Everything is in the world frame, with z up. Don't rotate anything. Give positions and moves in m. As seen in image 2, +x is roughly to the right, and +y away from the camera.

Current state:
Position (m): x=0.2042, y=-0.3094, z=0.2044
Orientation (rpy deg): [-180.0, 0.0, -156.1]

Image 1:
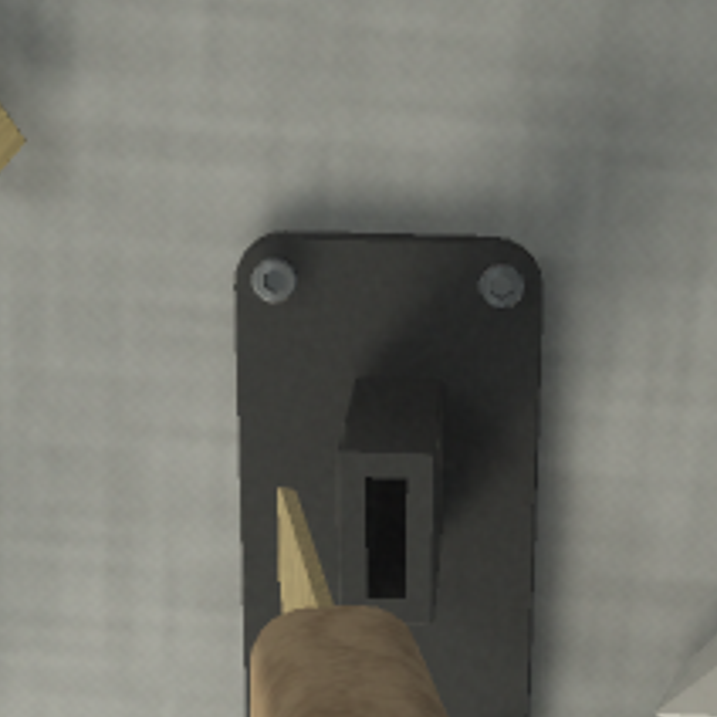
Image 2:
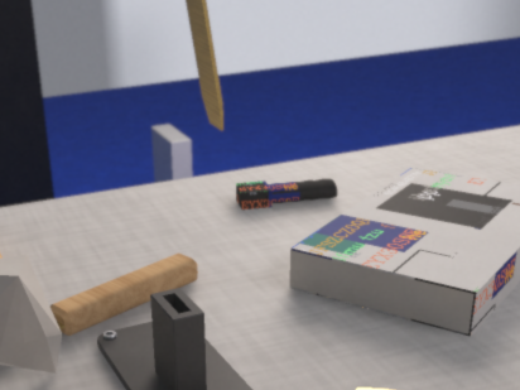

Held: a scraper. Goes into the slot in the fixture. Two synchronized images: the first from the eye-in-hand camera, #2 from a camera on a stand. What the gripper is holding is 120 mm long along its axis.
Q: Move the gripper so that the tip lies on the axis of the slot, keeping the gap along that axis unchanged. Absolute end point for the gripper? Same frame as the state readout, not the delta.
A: x=0.1892, y=-0.2899, z=0.2044

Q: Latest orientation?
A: [-180.0, 0.0, -156.1]

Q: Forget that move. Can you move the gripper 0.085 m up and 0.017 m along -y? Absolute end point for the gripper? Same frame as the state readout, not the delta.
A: x=0.2042, y=-0.3264, z=0.2894
